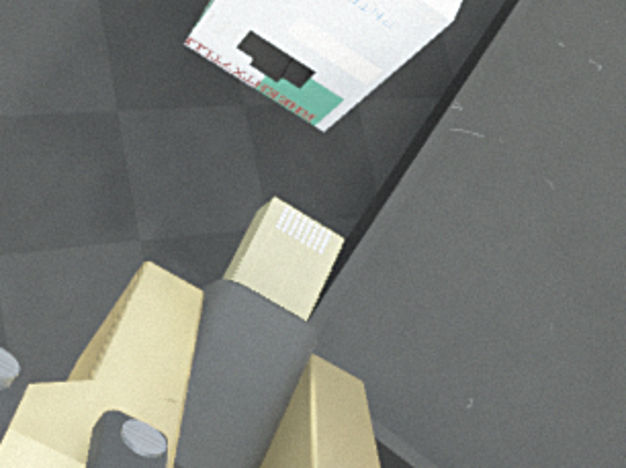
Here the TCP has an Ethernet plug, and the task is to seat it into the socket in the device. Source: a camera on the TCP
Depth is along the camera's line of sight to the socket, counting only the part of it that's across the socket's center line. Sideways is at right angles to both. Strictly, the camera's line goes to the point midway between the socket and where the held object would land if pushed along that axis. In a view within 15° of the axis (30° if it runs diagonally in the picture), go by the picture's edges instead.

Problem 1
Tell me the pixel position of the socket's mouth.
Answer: [275, 59]
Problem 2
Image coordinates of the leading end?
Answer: [301, 223]
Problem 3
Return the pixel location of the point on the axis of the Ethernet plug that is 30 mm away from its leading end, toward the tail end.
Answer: [209, 413]
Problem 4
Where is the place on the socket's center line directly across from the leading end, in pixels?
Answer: [200, 197]
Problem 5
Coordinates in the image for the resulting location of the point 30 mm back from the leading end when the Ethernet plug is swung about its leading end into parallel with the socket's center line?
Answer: [209, 413]
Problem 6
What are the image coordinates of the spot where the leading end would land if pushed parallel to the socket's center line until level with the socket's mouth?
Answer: [370, 79]
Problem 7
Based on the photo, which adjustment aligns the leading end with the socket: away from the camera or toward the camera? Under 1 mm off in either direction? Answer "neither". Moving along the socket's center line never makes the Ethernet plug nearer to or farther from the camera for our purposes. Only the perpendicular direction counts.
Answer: away
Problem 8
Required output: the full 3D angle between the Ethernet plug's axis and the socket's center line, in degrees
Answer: 0.1°
